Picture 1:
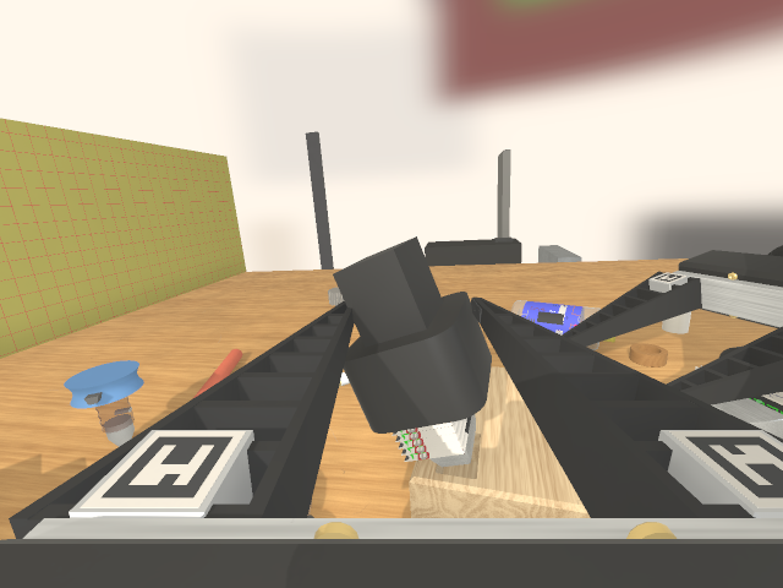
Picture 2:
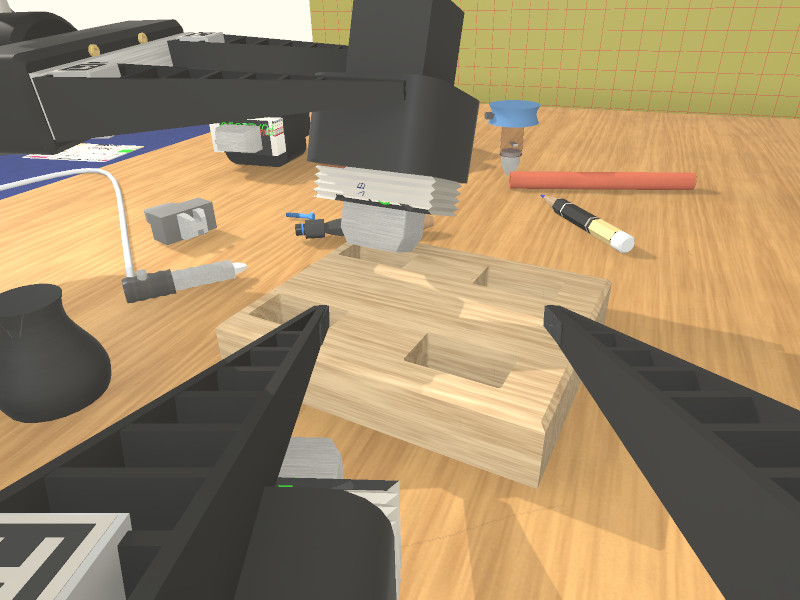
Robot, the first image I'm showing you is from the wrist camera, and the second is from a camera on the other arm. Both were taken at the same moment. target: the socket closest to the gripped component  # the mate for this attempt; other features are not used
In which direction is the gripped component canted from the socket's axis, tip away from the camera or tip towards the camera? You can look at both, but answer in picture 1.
towards
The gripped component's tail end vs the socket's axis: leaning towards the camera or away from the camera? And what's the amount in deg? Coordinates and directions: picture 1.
away, 2°
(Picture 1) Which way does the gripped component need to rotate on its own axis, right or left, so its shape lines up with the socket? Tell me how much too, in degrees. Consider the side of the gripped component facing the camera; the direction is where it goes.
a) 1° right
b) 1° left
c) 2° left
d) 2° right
d
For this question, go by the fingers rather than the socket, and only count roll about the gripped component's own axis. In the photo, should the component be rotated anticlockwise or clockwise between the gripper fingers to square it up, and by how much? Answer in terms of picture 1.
It should be rotated 20° anticlockwise between the fingers.
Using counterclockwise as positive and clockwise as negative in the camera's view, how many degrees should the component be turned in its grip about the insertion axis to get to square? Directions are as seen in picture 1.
+20°
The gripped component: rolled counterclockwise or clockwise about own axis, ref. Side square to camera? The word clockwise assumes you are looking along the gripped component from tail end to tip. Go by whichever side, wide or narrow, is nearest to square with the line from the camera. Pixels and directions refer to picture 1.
clockwise
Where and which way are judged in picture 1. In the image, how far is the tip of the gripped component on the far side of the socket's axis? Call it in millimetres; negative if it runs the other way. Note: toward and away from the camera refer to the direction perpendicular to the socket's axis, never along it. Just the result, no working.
0.1
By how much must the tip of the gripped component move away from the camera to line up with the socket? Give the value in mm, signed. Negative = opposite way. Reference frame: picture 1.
-0.1
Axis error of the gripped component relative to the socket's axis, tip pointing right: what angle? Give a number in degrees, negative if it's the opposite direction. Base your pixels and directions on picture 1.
20
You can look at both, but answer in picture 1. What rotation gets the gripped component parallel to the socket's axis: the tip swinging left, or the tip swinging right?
left
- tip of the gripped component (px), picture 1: x=459, y=446
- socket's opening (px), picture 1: x=459, y=451
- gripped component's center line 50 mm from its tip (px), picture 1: x=420, y=354
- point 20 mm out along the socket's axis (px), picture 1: x=458, y=415
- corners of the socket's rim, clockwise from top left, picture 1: x=445, y=429, x=480, y=433, x=476, y=479, x=434, y=472
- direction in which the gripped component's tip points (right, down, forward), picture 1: [0.39, 0.91, 0.15]
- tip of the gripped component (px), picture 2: x=379, y=247
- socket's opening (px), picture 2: x=379, y=253
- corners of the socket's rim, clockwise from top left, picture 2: x=337, y=254, x=359, y=239, x=421, y=252, x=401, y=268
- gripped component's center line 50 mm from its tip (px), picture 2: x=394, y=129
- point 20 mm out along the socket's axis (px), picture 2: x=377, y=209
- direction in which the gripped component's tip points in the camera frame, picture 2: [-0.13, 0.97, 0.19]
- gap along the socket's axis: 2.8 mm
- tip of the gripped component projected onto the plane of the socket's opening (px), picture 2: x=379, y=253
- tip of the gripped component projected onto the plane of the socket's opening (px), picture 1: x=459, y=451
